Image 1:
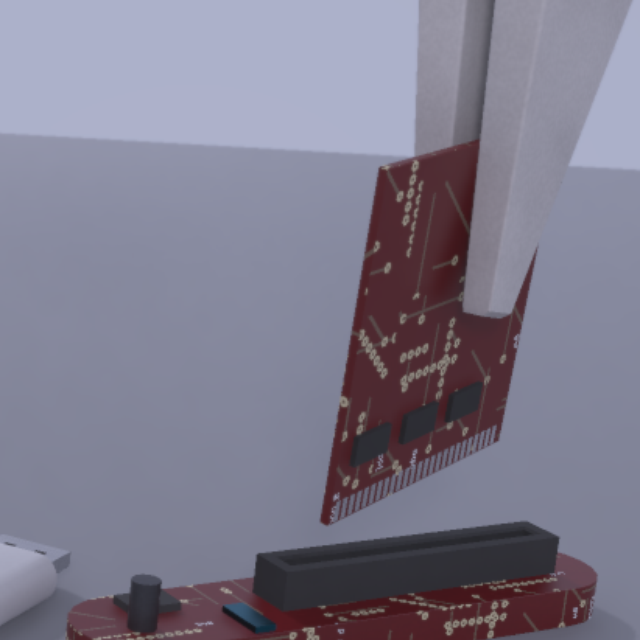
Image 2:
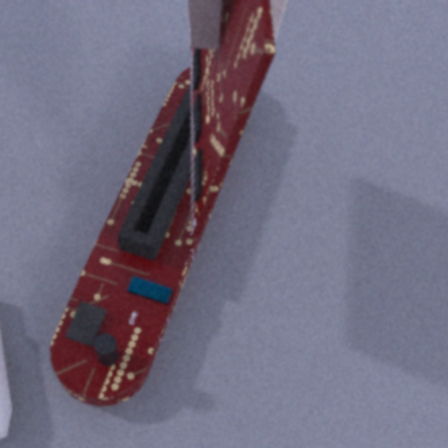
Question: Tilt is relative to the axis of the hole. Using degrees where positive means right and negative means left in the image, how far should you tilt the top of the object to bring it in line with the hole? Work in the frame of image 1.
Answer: -2.8°
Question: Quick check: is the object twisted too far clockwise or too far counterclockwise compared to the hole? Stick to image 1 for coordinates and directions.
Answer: counterclockwise
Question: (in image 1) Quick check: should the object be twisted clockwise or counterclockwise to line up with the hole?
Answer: clockwise
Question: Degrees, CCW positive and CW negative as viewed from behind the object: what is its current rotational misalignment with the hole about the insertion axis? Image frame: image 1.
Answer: 19.5°
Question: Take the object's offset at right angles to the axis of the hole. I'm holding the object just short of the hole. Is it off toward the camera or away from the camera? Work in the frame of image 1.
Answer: It's off toward the camera.
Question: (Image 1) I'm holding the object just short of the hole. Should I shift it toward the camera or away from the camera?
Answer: I should shift it away from the camera.
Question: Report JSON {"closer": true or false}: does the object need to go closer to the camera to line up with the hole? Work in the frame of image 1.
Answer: {"closer": false}
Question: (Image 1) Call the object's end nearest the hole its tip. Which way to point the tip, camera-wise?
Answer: Toward the camera.
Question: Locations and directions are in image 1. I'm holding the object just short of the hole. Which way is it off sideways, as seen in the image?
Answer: Left.
